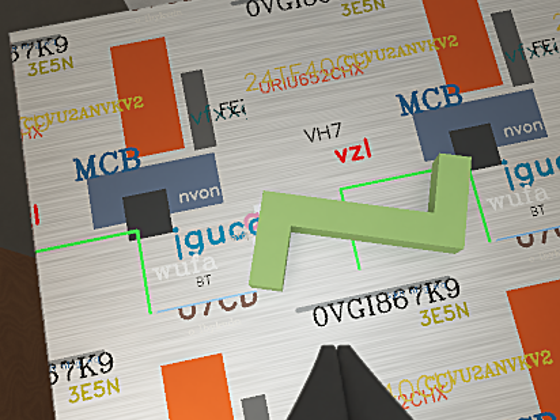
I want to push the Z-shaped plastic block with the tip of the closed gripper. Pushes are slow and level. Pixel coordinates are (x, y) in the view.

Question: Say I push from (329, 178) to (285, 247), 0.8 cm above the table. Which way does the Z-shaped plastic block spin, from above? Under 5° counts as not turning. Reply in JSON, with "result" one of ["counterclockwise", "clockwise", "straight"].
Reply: {"result": "counterclockwise"}
